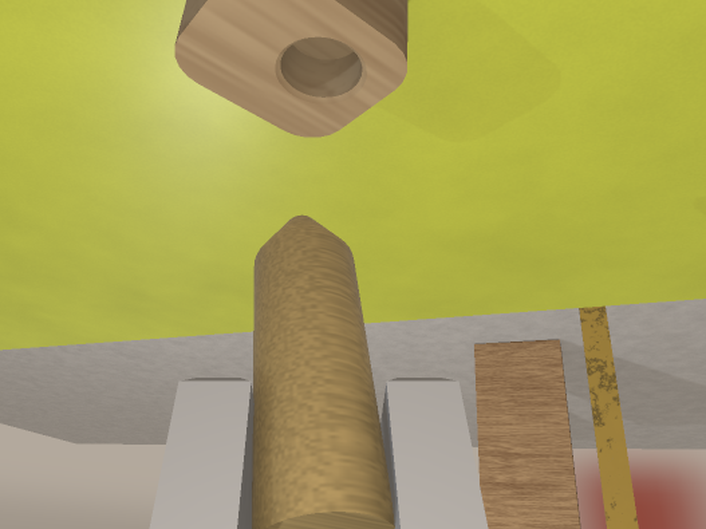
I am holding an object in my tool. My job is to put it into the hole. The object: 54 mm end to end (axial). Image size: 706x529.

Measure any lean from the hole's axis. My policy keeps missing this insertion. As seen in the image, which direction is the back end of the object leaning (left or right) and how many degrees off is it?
Right, 6.9 degrees

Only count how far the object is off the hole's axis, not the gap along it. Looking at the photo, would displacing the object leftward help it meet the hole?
No

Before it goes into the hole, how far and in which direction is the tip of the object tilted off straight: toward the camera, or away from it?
19.4° away from the camera

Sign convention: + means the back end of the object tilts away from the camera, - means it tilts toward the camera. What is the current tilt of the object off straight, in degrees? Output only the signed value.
-19.4

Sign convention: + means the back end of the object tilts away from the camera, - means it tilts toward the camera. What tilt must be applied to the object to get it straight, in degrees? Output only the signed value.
+19.4

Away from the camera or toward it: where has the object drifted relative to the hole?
Toward it
